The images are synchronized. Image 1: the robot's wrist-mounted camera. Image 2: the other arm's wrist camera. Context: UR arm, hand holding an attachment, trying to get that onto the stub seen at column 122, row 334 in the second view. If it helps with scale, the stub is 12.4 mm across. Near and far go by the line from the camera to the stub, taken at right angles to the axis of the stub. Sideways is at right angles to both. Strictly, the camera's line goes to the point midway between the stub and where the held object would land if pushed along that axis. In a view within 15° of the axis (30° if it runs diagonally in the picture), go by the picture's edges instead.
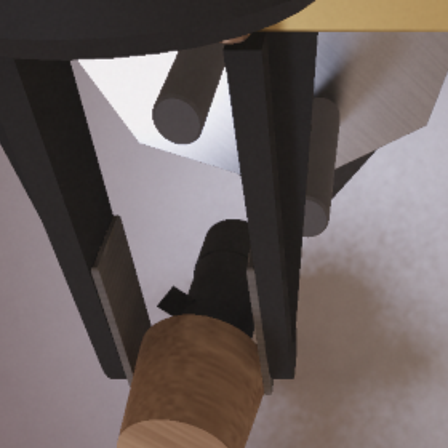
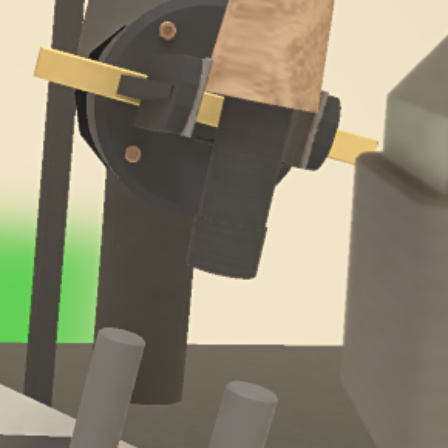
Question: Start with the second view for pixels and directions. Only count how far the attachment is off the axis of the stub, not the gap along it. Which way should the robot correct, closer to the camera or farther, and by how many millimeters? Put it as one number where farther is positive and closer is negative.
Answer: +15.4 mm
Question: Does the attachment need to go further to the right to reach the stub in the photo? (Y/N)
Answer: N
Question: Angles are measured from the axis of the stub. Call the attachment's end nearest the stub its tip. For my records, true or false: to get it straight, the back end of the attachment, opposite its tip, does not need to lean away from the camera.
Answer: False
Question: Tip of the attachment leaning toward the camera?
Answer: No
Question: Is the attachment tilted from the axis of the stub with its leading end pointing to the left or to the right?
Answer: right
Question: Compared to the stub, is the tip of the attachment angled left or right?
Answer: Right.
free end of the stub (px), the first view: (177, 121)
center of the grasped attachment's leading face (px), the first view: (239, 249)
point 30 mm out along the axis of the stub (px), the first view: (150, 187)
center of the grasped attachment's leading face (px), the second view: (220, 269)
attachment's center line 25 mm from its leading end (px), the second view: (244, 165)
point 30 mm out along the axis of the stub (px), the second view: (151, 221)
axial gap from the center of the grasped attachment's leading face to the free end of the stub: 24.9 mm
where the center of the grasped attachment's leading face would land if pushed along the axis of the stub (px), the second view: (193, 368)
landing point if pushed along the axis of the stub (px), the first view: (252, 193)
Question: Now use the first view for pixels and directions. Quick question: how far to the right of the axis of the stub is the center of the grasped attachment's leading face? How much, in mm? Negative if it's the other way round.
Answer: 22.4
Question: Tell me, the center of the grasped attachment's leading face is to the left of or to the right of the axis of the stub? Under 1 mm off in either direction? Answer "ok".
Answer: right
